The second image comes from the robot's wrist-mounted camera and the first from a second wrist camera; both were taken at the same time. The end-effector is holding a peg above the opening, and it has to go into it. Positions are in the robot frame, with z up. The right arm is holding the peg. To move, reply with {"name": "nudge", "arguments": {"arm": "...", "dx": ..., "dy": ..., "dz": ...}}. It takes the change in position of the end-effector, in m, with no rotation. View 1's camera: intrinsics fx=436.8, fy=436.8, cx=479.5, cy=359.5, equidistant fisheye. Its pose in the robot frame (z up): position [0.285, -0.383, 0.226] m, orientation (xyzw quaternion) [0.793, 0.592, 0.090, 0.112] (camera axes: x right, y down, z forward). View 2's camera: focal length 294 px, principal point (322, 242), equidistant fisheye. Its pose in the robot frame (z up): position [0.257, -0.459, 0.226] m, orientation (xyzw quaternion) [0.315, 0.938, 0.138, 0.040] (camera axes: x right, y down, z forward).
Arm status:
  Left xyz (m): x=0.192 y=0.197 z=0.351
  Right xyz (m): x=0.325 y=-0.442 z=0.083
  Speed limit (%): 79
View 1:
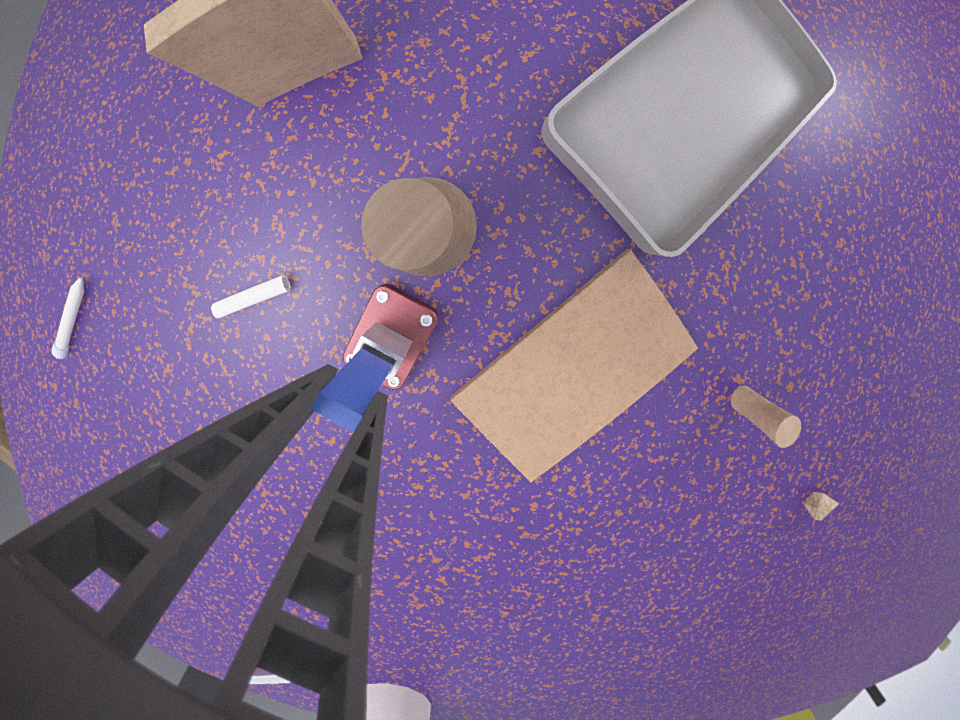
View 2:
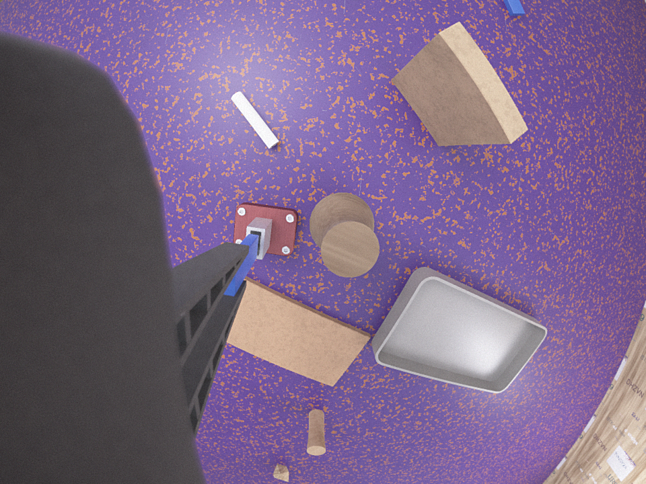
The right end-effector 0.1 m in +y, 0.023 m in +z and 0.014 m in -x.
{"name": "nudge", "arguments": {"arm": "right", "dx": -0.014, "dy": 0.100, "dz": 0.023}}
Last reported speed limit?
79%
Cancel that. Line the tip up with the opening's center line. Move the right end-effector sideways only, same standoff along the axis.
{"name": "nudge", "arguments": {"arm": "right", "dx": 0.000, "dy": 0.000, "dz": 0.000}}
